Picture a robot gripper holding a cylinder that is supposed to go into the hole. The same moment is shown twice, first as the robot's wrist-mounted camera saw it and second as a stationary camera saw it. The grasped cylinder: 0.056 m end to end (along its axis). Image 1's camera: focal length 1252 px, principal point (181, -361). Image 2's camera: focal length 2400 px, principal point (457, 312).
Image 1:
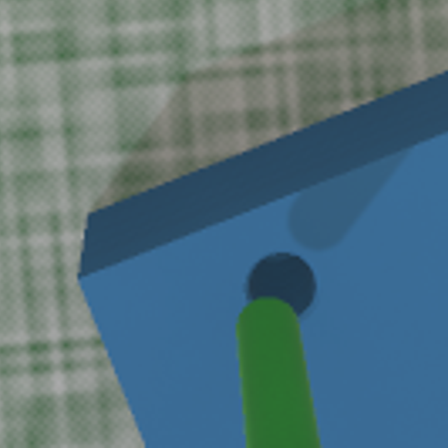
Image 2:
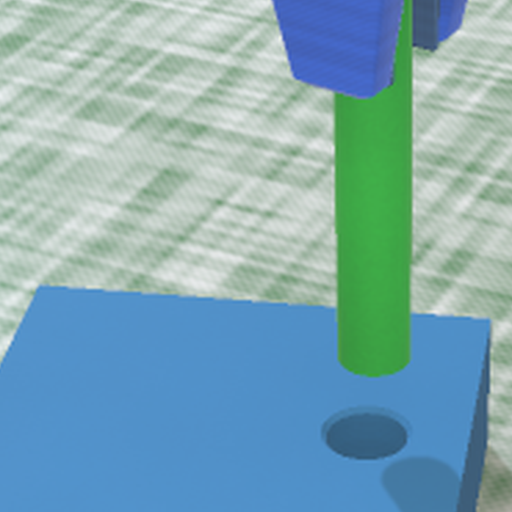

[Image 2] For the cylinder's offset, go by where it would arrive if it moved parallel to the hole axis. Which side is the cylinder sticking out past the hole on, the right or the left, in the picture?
right
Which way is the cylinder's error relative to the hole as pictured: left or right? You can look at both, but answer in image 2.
Right
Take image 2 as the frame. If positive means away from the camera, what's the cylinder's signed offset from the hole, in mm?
+2.9 mm
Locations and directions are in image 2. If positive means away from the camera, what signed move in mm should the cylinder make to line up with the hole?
-2.9 mm
